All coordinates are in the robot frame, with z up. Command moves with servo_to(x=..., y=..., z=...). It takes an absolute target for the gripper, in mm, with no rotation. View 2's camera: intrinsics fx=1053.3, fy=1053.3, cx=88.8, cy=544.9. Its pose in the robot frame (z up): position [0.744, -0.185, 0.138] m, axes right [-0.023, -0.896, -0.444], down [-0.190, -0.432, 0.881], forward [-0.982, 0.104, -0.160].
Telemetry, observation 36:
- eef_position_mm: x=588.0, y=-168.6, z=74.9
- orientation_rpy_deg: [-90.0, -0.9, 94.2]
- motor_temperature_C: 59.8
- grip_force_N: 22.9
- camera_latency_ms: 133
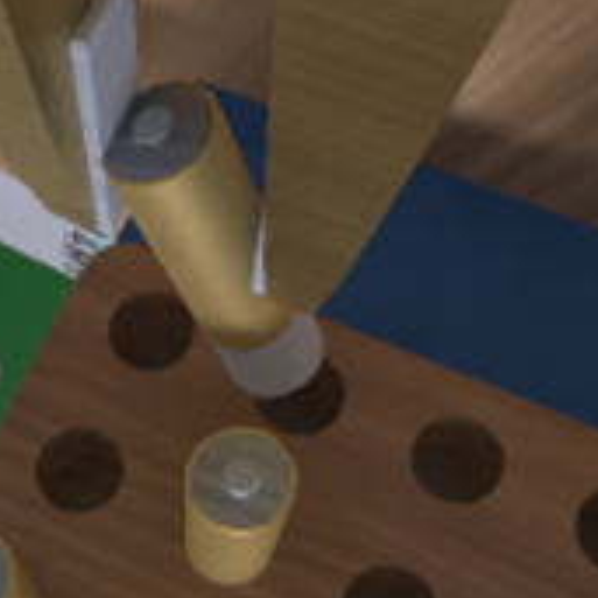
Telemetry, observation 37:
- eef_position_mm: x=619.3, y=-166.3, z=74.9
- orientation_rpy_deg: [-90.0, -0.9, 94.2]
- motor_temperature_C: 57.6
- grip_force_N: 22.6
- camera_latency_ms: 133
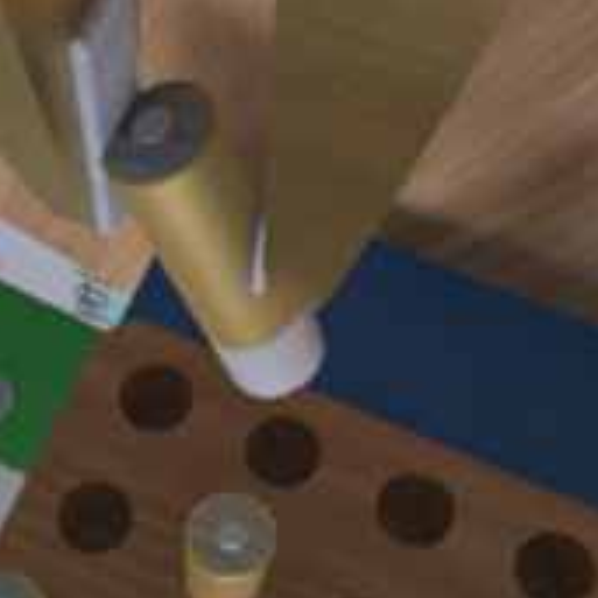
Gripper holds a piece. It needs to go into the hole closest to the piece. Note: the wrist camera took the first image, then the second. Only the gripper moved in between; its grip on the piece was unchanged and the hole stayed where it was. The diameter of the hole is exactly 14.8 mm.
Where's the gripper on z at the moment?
74.9 mm

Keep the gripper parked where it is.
servo_to(x=619.3, y=-166.3, z=74.9)

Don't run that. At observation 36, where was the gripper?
x=588.0, y=-168.6, z=74.9
